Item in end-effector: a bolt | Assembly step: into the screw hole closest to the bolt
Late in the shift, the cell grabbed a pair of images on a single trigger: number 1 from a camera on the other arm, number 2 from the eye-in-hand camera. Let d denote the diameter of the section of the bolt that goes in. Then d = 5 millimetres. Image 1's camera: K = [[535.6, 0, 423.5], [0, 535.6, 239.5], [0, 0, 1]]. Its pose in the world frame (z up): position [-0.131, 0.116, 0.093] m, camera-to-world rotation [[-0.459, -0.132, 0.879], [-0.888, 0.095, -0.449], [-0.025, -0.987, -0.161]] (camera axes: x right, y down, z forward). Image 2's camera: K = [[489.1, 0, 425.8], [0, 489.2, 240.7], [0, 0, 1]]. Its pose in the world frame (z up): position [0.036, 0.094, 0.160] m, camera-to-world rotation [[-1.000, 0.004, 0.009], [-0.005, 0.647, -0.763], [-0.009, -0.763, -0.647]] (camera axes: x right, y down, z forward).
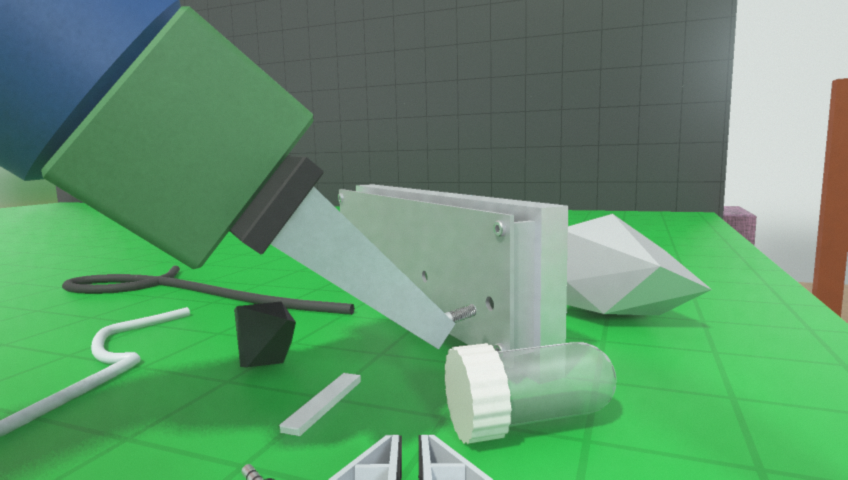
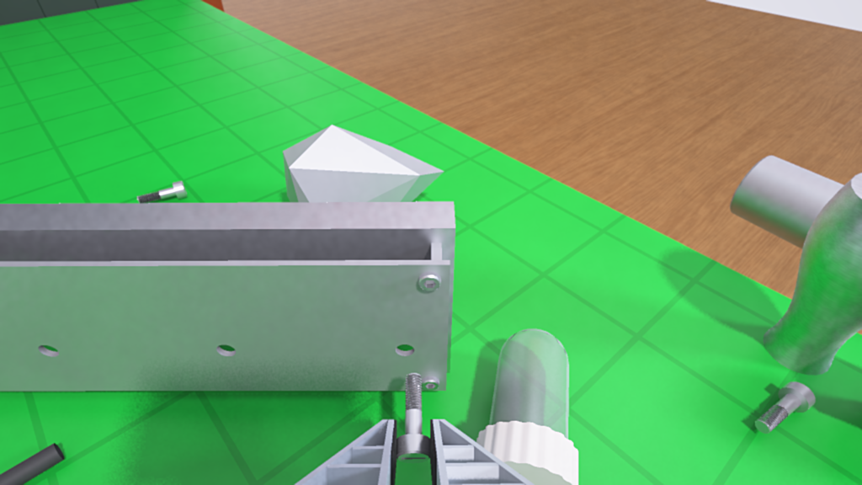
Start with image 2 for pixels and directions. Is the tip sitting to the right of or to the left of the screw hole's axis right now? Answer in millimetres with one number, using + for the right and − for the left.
3.0

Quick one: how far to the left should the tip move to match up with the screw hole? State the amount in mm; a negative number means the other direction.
3.0

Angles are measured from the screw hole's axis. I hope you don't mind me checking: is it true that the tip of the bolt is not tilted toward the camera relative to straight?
No

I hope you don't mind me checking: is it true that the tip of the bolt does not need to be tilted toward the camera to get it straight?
Yes

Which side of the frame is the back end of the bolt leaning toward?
Right
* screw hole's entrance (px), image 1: x=489, y=303
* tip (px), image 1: x=473, y=309
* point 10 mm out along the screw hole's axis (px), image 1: x=468, y=307
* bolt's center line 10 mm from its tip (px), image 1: x=452, y=317
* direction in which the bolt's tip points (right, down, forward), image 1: [0.87, -0.24, 0.44]
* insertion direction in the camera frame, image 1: [0.89, -0.10, 0.45]
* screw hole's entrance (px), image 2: x=404, y=350
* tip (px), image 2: x=413, y=376
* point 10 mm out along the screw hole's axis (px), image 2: x=403, y=377
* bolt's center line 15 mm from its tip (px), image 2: x=413, y=425
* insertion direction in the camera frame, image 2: [0.00, -0.65, 0.76]
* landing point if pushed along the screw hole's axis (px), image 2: x=414, y=350
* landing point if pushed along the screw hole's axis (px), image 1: x=494, y=305
